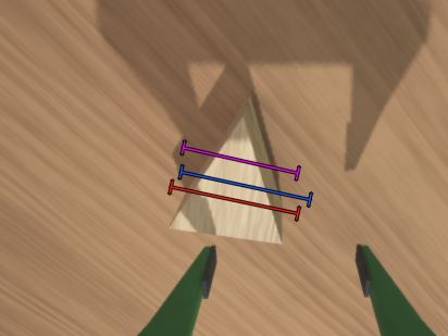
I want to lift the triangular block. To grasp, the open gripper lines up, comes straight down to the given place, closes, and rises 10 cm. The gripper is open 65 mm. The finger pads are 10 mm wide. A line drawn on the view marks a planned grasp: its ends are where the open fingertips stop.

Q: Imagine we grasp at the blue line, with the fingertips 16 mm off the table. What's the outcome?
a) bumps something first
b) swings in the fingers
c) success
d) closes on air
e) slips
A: c
